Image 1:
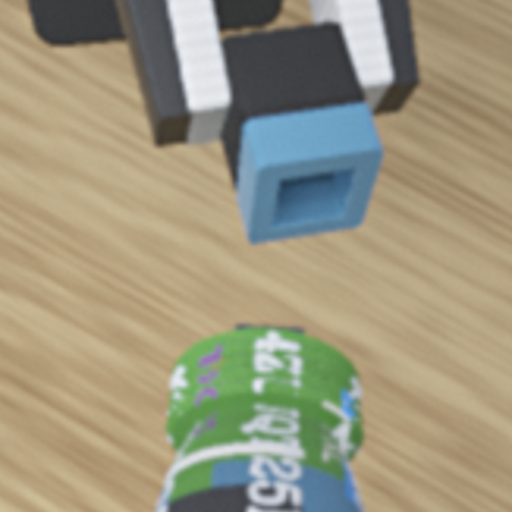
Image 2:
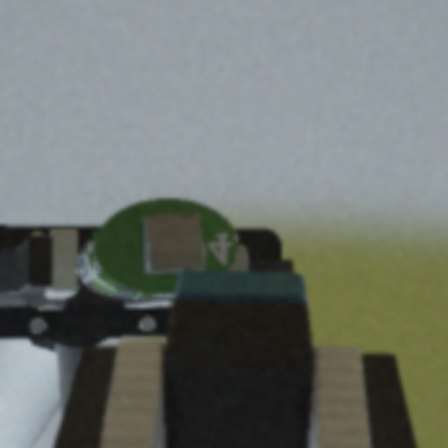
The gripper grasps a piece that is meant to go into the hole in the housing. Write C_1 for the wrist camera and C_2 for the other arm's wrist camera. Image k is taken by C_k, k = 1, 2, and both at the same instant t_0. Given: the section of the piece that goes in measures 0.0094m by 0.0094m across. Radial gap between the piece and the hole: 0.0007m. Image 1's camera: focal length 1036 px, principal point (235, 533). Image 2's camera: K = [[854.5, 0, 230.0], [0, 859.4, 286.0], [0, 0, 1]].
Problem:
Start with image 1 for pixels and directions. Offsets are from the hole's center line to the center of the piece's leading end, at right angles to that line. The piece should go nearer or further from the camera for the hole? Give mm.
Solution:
Nearer, 1.8 mm.
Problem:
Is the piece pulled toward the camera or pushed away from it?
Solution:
pushed
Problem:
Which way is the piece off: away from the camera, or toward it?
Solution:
away
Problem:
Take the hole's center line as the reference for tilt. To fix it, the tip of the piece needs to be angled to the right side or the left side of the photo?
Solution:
It needs to be angled to the left side.
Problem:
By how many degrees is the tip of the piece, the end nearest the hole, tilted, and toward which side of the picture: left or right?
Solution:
8° to the right
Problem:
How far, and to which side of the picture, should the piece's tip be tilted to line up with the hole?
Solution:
8° to the left
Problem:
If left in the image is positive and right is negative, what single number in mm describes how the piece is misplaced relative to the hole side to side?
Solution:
+12.0 mm
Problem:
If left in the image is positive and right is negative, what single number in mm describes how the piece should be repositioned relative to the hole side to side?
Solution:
-12.0 mm
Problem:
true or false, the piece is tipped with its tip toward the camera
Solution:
false
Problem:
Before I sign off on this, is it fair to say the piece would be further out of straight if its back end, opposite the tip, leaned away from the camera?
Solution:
No
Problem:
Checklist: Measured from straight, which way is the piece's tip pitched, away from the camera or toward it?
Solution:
The tip is pitched 31° away from the camera.
